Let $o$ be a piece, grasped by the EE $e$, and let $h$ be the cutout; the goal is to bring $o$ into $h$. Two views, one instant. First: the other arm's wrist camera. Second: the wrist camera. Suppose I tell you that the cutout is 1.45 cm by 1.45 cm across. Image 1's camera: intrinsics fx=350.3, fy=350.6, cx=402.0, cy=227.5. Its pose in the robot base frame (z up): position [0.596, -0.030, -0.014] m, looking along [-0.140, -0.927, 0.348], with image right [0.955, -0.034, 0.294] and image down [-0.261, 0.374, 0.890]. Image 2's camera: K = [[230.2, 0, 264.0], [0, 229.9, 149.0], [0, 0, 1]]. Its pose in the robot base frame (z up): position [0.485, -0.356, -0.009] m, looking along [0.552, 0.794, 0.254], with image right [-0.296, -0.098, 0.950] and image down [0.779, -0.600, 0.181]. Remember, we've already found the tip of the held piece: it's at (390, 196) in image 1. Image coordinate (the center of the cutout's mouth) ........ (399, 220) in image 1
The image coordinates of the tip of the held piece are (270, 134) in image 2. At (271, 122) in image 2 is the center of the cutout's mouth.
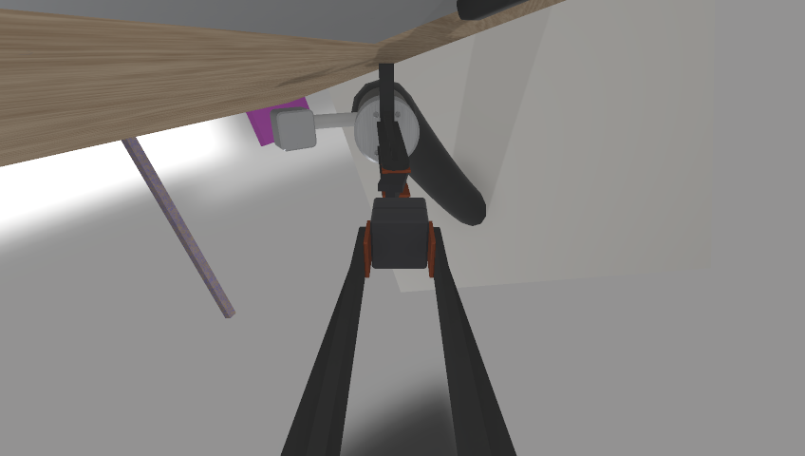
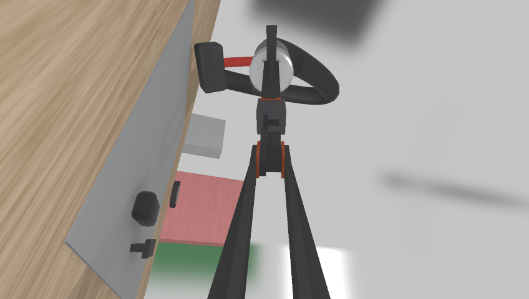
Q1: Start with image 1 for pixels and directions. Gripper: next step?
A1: Swing the piece's tail end 8° left, pivoting on its tip. Shift the piece 0.005 m right. Then guide it straight in.

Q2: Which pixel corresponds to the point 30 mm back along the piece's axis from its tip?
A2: (397, 177)

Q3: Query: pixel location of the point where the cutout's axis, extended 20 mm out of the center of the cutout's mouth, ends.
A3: (399, 202)

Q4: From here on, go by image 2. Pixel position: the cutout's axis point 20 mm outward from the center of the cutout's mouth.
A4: (271, 134)

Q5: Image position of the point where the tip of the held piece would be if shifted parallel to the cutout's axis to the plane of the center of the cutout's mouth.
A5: (271, 116)

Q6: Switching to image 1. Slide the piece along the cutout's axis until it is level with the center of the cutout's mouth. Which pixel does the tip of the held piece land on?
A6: (388, 220)

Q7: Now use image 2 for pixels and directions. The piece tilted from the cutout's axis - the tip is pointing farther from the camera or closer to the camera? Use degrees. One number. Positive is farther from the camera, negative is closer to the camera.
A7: -8

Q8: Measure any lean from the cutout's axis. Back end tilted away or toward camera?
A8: away
